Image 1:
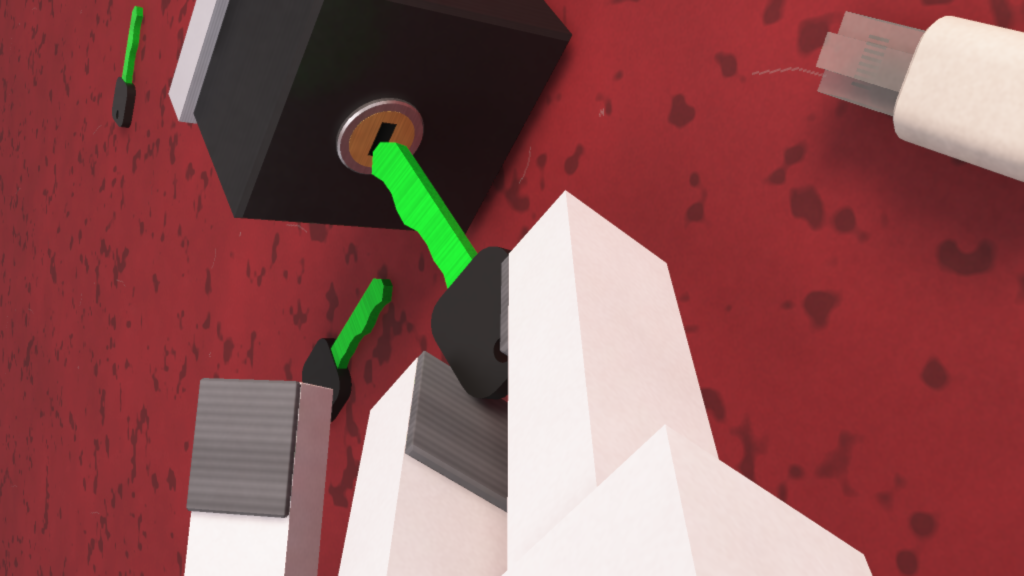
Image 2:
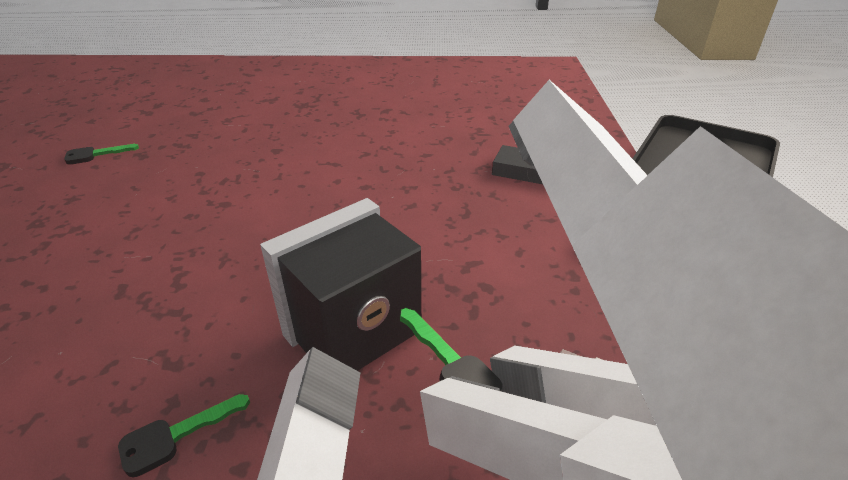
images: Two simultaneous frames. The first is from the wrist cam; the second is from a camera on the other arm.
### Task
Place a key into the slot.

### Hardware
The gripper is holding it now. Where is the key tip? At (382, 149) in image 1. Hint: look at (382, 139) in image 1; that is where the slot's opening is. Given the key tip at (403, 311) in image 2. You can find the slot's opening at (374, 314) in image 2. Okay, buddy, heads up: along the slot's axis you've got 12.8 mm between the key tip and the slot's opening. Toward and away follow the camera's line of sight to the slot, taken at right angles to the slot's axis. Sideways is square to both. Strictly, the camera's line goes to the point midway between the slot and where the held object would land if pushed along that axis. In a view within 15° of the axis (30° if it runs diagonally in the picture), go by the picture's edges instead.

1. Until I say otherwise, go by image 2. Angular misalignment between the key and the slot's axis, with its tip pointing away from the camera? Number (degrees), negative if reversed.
-4
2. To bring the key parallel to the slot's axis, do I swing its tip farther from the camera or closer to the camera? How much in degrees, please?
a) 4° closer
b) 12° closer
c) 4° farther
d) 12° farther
c
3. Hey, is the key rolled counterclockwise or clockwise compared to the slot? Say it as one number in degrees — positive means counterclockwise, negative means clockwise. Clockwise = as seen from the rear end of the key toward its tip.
-14
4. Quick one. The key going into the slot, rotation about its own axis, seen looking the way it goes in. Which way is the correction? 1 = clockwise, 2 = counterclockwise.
2
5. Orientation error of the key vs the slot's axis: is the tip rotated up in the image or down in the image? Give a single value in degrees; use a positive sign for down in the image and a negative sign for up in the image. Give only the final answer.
-4
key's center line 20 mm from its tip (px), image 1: (430, 224)
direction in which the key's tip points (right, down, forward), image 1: [-0.47, -0.71, 0.52]
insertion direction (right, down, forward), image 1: [-0.42, -0.69, 0.59]
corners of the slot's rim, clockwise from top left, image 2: (366, 316), (381, 307), (381, 312), (367, 321)
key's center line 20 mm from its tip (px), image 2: (432, 342)
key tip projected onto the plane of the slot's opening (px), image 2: (385, 295)
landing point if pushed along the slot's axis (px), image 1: (358, 107)
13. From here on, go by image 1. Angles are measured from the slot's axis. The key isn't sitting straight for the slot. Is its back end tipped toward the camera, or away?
Away
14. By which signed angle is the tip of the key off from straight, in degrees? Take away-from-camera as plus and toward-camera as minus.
-5°
